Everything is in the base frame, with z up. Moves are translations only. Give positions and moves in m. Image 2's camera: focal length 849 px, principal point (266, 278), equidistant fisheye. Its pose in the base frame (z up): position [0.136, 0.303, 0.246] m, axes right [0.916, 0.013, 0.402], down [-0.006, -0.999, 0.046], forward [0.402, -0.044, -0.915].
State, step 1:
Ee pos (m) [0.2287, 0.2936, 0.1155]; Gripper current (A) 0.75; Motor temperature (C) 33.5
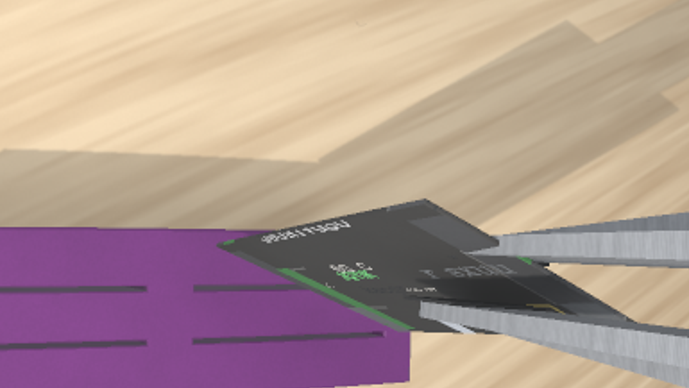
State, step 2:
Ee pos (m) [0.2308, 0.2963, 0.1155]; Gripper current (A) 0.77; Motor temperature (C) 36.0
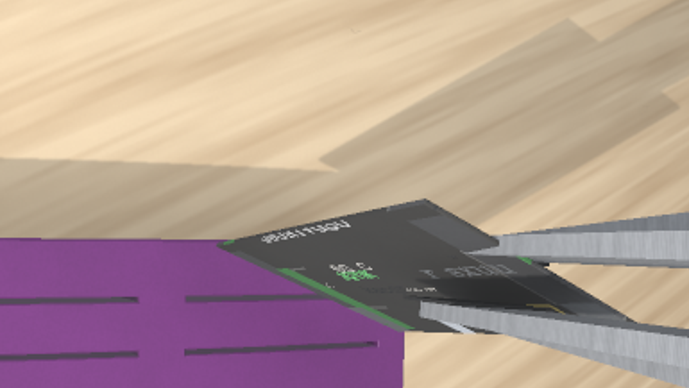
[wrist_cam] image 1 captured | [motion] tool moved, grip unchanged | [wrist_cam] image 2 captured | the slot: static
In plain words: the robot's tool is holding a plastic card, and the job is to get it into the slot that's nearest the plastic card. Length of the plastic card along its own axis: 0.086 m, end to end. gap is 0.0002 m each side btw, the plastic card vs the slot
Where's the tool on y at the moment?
0.2963 m
